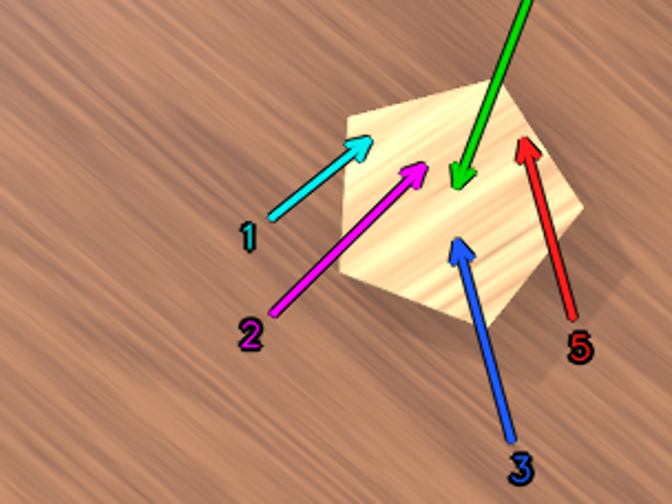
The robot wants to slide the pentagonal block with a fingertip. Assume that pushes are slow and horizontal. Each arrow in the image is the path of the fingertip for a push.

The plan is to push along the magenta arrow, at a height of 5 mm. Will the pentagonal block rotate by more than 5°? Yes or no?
Yes
